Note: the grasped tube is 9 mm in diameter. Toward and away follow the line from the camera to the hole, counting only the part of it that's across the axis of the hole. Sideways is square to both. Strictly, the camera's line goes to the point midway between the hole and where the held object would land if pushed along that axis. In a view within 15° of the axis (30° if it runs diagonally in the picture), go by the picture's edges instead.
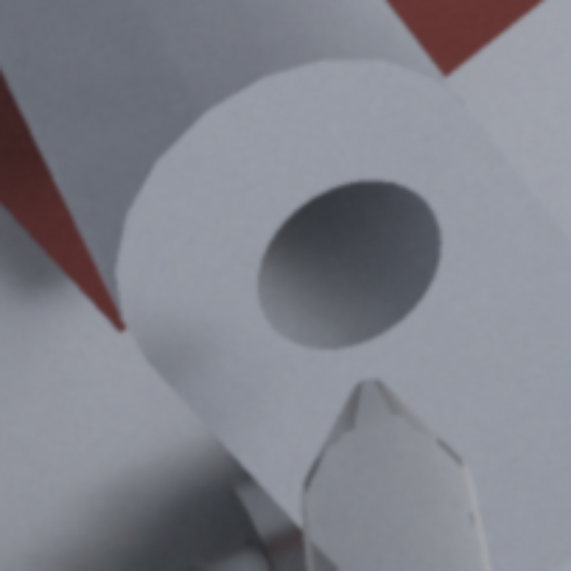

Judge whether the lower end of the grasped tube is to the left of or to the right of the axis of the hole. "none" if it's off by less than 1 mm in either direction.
Left

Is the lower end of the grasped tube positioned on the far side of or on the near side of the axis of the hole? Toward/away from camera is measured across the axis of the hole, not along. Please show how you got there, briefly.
Tip at (371, 396), hole at (350, 265)
Gap along the axis ≈ 8.4 mm
Pushed straight in, it lands at (315, 302)
Its miss has a component of 11.4 px to the far side
Scale that way ≈ 13.37 px/mm
Offset = 11.4 / 13.37 = 0.9 mm
Final answer: Far side

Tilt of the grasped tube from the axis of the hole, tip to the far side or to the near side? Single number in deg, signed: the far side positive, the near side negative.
9

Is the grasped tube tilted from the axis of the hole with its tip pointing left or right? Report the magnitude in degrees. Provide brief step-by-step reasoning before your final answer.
Tip at (371, 396)
10 mm back along its center line: (391, 524)
If it were straight, that would be at (445, 520)
The difference has a component of 48.1 px left
At about 19.69 px/mm, that's 48.1 / 19.69 = 2.4 mm
Its back end leans asin(2.4 / 10) = 14° that way, so its tip points right
Final answer: Right, 14 deg
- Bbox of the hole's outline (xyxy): [257, 180, 440, 349]
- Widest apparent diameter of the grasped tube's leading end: 41 px
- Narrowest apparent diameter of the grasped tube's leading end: 34 px
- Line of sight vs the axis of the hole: 42 deg
